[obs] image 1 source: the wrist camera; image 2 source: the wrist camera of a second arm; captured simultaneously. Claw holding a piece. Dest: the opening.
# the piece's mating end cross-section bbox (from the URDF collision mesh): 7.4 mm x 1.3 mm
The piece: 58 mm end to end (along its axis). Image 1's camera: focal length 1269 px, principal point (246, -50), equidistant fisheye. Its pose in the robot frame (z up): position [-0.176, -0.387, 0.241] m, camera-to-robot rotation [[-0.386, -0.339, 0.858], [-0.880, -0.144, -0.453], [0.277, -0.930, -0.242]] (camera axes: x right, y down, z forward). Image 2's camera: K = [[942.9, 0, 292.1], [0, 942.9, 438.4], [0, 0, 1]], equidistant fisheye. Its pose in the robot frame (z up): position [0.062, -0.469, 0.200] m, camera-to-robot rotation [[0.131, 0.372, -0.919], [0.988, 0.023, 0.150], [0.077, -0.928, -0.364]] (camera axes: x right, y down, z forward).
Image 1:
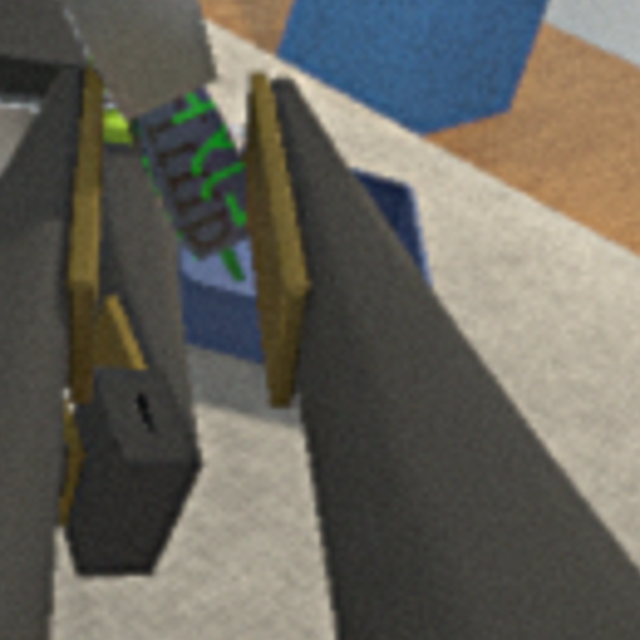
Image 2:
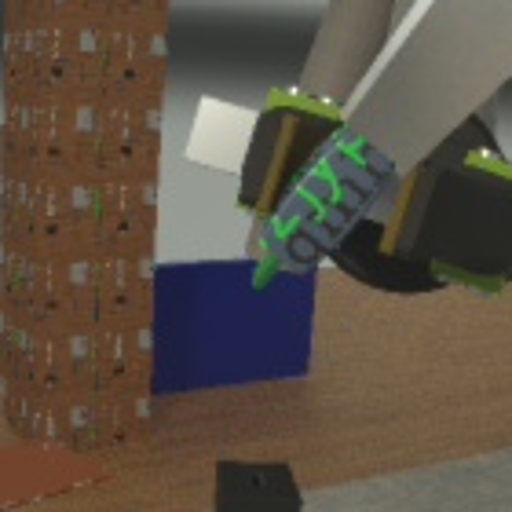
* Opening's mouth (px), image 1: (145, 412)
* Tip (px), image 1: (232, 268)
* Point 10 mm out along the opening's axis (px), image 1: (168, 357)
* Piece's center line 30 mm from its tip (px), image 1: (143, 42)
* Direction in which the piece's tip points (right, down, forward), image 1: [0.30, 0.89, 0.34]
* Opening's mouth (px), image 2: (257, 478)
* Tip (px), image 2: (256, 281)
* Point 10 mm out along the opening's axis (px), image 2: (261, 409)
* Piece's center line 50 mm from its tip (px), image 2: (490, 4)
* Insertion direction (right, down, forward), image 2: [-0.07, 0.97, 0.25]
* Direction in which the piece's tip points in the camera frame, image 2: [-0.62, 0.71, 0.33]
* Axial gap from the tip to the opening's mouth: 28 mm
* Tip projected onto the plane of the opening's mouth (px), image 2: (245, 470)
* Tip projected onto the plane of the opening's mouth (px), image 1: (164, 433)
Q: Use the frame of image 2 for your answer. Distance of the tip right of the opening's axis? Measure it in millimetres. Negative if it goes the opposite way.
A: -2
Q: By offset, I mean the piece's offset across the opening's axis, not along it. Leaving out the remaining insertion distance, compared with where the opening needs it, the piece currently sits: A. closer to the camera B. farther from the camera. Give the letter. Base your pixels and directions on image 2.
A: B
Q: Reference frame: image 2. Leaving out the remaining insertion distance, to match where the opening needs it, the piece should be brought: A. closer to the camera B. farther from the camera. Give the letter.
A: A
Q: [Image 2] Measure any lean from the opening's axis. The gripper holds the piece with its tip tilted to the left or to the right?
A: The tip is tilted to the left.
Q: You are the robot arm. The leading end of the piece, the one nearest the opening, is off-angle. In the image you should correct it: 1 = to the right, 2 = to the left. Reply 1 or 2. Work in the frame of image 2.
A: 1
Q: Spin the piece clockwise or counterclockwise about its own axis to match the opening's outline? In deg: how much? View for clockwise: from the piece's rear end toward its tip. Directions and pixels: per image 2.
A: Hard to tell from this view: somewhere between 21.0° clockwise and 7.0° counterclockwise. I'd look again from closer, or from another side.
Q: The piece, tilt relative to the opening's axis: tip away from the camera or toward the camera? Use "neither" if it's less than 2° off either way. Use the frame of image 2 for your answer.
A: Away
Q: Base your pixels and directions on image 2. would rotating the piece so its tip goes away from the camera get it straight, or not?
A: no
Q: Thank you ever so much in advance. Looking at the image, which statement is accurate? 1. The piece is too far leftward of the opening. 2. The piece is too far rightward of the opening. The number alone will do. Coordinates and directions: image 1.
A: 2
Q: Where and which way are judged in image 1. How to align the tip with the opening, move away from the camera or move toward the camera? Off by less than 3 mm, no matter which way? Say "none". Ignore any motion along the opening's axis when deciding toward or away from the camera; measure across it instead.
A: none
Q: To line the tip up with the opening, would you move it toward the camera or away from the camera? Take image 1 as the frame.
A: Away
